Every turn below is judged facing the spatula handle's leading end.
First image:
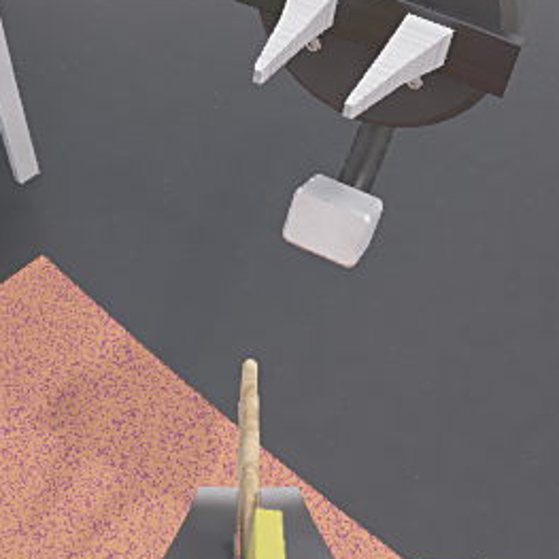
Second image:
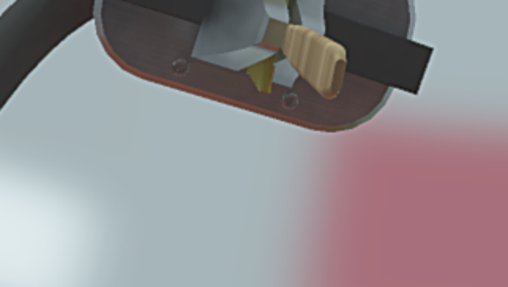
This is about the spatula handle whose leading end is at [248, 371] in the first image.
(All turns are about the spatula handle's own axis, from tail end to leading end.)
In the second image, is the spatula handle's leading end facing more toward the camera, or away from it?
Toward
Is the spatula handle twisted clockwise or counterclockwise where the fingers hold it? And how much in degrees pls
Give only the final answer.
Counterclockwise, 7.7°
